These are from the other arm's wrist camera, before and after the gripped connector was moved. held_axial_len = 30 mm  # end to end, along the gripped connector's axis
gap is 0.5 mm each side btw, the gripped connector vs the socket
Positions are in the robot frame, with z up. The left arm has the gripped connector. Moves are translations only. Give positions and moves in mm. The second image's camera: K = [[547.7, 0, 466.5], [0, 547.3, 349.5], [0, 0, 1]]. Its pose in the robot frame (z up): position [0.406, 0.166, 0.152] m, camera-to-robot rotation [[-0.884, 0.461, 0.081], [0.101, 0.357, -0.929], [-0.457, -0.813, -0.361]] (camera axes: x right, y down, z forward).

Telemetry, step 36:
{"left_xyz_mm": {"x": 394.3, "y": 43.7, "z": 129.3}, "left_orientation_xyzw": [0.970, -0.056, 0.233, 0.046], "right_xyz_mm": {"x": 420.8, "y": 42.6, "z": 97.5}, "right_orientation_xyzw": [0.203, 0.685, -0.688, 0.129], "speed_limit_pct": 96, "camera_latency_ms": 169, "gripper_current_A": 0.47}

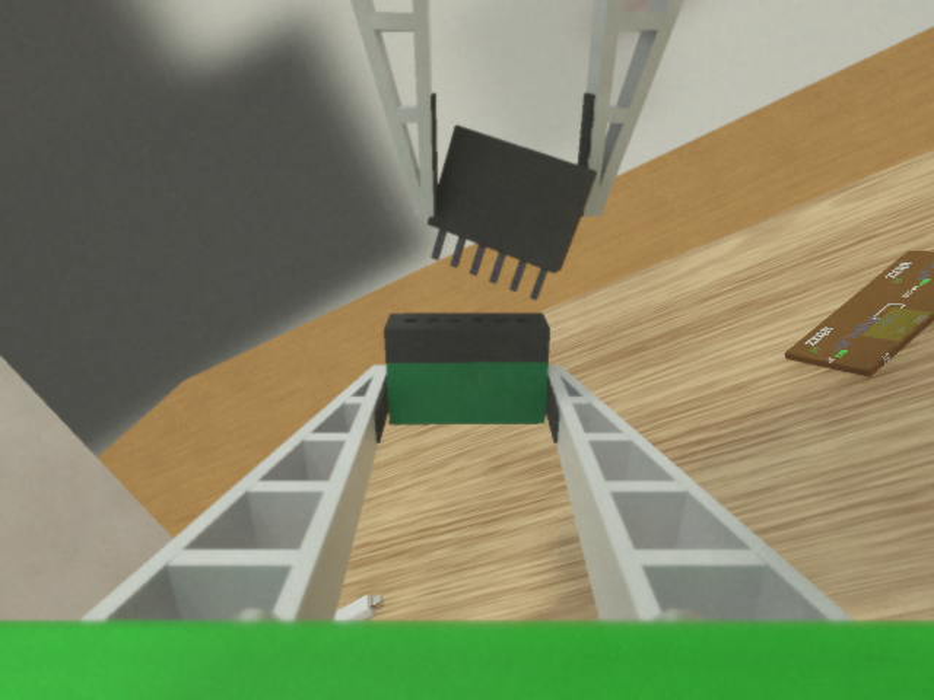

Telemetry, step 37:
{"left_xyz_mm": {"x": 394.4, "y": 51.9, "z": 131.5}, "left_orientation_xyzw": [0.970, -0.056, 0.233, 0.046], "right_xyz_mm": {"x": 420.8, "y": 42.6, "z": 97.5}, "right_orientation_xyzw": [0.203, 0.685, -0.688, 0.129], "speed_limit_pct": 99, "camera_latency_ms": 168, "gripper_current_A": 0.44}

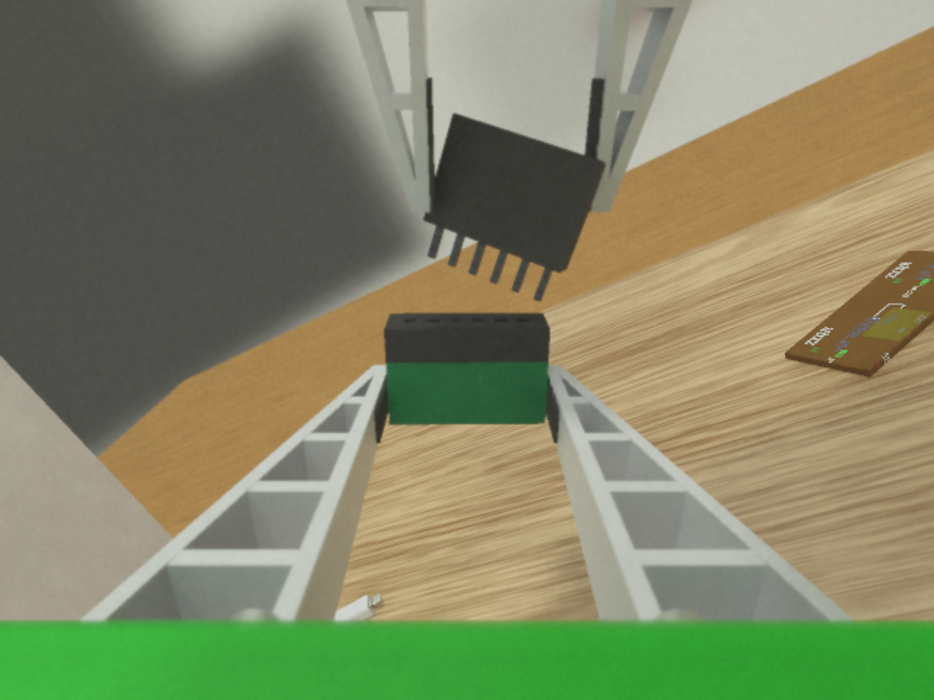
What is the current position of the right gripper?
{"x": 420.8, "y": 42.6, "z": 97.5}
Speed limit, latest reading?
99%
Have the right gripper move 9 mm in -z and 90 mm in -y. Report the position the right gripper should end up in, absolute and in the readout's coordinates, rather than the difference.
{"x": 420.8, "y": -47.4, "z": 88.5}
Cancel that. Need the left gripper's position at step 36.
{"x": 394.3, "y": 43.7, "z": 129.3}
